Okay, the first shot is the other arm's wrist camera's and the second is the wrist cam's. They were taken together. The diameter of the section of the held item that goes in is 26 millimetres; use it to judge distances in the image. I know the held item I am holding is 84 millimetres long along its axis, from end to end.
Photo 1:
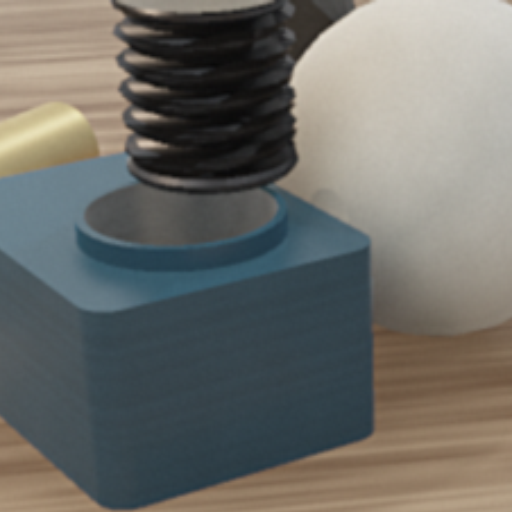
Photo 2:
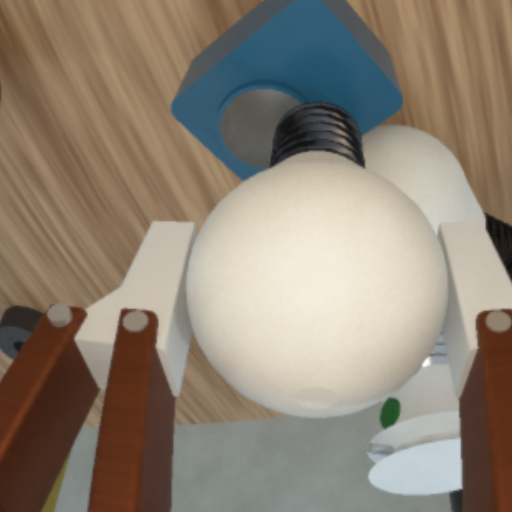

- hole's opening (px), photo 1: (181, 210)
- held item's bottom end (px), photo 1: (213, 167)
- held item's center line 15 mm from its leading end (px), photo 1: (206, 65)
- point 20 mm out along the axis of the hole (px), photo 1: (170, 69)
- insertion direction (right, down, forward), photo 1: [0.01, 0.86, 0.51]
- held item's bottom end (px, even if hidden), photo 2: (317, 138)
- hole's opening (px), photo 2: (266, 130)
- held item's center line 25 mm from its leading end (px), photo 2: (317, 191)
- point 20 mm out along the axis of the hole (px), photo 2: (260, 170)
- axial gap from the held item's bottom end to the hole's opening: 1 mm
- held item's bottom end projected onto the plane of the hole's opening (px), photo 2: (317, 136)
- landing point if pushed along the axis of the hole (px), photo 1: (213, 175)
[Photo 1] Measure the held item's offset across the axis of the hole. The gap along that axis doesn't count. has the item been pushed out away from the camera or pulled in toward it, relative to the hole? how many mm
pushed out away from the camera, 14 mm
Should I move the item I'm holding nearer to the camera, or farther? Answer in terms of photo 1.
I should move it nearer.
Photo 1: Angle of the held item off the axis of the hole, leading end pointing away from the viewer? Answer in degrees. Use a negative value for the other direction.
0
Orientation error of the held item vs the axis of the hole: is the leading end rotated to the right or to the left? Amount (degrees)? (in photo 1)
0°
